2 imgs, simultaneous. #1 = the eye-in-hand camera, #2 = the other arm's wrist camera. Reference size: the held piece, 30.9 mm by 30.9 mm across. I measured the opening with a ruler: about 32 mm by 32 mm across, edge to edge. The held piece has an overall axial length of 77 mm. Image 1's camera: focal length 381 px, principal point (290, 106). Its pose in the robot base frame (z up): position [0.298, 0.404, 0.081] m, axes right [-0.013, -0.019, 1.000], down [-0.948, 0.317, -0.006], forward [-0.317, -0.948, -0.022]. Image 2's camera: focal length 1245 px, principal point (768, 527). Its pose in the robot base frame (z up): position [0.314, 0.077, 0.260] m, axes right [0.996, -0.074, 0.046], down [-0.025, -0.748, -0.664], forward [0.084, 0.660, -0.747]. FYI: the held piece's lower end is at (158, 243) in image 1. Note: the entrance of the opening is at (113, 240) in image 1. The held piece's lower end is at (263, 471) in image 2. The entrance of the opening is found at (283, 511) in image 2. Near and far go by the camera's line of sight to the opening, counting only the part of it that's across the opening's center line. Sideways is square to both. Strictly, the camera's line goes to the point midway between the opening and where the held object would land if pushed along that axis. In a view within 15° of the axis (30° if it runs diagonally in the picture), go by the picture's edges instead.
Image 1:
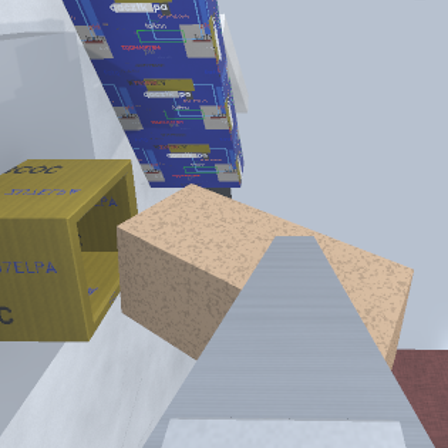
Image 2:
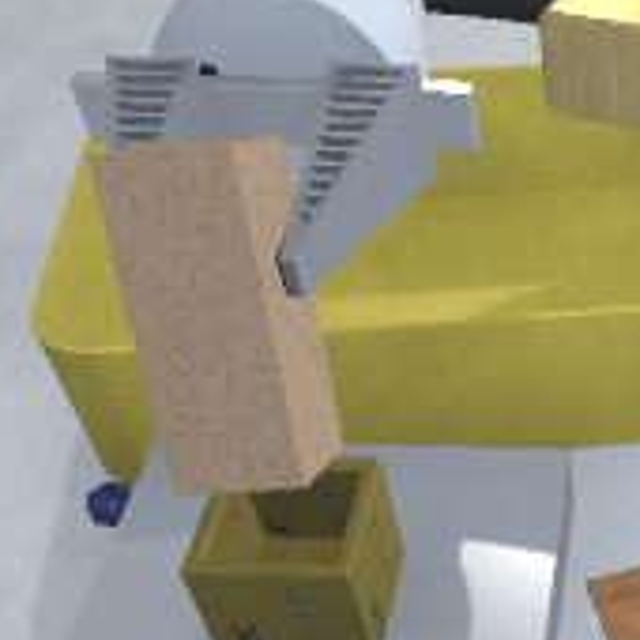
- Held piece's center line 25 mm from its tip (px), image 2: (240, 372)
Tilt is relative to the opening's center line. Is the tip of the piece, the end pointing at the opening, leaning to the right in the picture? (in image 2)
No
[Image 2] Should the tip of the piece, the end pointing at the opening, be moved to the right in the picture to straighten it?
Yes
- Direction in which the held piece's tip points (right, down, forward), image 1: [-0.88, -0.21, 0.43]
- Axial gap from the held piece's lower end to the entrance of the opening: 15.0 mm
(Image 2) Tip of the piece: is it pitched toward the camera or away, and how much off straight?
Toward, 27°
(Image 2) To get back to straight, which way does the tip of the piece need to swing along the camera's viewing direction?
Away from the camera
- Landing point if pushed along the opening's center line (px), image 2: (278, 512)
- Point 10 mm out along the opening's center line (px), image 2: (274, 485)
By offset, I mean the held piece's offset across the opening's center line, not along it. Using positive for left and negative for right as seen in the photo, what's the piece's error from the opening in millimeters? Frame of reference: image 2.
+1.3 mm
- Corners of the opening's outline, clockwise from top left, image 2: (237, 465), (360, 468), (333, 561), (201, 558)
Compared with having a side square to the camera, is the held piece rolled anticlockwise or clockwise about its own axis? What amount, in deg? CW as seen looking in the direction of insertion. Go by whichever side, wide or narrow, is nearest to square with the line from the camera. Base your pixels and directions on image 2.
Clockwise, 23°
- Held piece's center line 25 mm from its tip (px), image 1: (219, 273)
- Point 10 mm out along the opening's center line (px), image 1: (143, 240)
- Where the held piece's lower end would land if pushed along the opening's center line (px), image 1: (113, 243)
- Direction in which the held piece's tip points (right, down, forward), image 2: [0.07, 0.93, 0.37]
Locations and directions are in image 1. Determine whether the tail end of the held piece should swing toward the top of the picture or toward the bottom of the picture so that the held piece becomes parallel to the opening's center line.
Up
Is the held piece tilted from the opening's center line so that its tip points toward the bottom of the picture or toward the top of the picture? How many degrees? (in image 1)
Up, 20°
